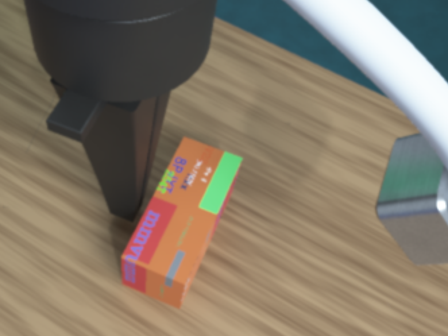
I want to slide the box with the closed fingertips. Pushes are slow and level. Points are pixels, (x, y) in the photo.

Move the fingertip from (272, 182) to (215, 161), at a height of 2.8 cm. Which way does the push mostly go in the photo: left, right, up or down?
left

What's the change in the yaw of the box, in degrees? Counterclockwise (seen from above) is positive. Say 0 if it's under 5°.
22
